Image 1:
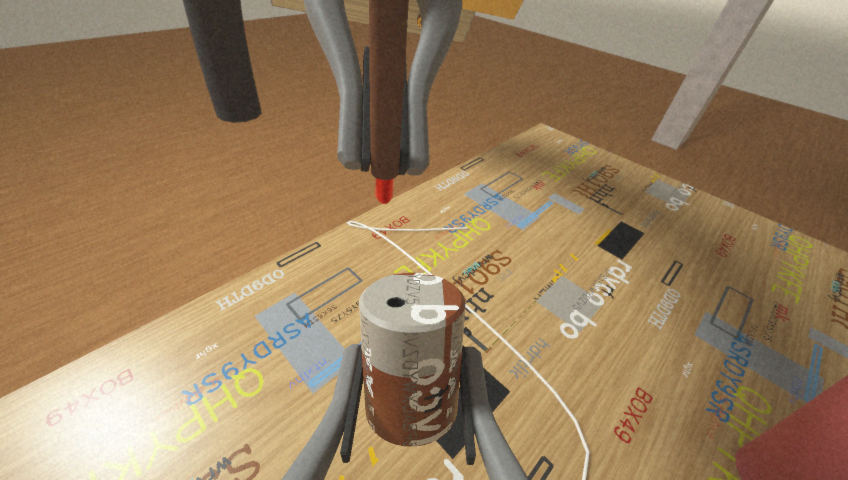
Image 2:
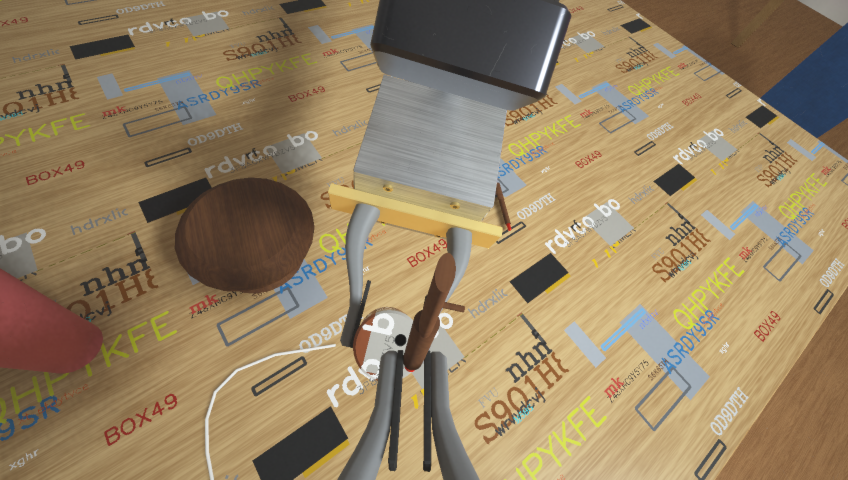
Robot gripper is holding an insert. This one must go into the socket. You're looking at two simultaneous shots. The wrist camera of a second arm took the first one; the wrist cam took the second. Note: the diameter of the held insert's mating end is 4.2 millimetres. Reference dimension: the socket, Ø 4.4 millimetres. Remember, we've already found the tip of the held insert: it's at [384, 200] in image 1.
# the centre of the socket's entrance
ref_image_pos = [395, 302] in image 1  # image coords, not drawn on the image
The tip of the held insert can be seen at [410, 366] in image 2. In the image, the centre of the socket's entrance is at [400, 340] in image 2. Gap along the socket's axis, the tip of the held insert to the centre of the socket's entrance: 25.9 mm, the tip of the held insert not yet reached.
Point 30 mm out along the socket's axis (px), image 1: [394, 189]
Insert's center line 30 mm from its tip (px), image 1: [387, 74]
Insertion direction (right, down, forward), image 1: [-0.02, 0.92, 0.39]
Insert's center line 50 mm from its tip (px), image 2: [431, 310]
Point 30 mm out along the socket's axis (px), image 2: [405, 352]
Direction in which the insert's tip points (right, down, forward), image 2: [-0.12, 0.54, 0.83]
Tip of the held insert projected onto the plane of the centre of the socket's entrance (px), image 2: [404, 353]
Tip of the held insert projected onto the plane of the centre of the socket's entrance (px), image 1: [386, 292]
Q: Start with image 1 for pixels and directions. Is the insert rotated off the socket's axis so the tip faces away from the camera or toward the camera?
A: Away
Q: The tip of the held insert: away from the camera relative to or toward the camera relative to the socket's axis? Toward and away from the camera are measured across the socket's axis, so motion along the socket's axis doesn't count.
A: Away
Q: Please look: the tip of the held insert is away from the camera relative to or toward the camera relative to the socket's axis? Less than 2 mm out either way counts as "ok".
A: Away
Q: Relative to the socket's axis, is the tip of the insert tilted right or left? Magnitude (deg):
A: Left, 2.4 degrees
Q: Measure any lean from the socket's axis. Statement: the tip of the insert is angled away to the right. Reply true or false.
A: false
